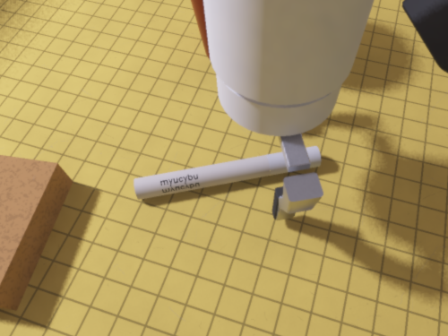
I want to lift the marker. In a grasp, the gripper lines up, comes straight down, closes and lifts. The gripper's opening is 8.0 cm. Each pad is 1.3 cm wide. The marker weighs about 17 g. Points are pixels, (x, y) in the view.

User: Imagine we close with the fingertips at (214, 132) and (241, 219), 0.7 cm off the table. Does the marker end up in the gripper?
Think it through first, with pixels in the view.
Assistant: Way in: clear.
The fingers overlap it by 0.9 cm from their tips.
Width at the pads: 1.6 cm
Once gripped, the pads press on it head-on.
Weight: about 17 g
Center of mass: (229, 172), 0.2 cm horizontally from the middle of where it's gripped
The pads can hold that.
Answer: Yes.
